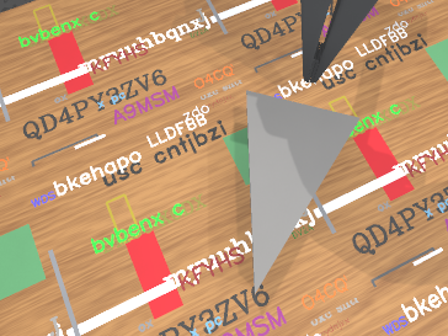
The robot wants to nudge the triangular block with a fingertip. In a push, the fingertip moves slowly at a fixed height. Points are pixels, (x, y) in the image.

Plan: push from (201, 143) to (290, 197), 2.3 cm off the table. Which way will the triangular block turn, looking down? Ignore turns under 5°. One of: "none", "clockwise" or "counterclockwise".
counterclockwise
